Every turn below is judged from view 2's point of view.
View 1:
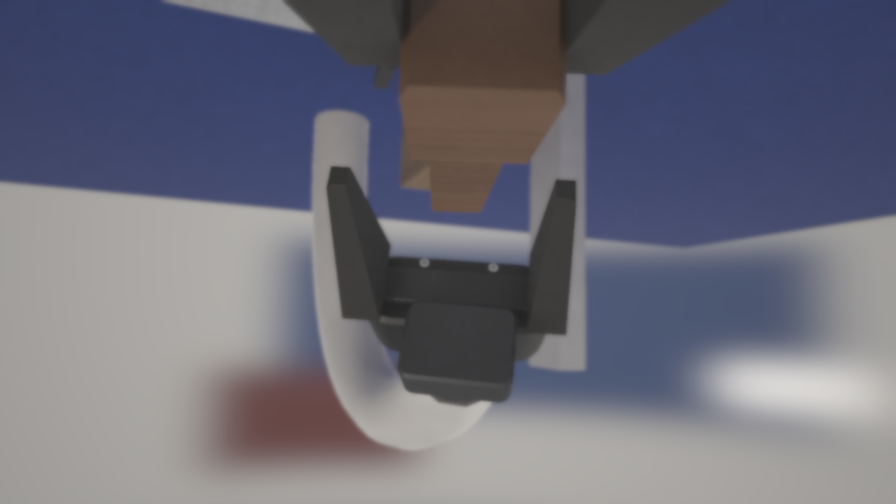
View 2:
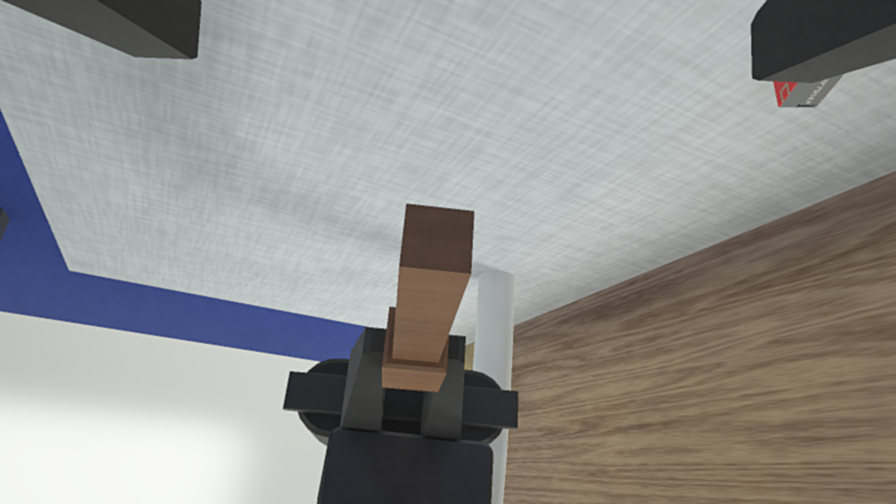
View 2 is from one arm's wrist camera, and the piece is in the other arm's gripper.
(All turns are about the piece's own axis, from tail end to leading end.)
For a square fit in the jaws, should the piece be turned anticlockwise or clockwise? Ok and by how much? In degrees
0 deg
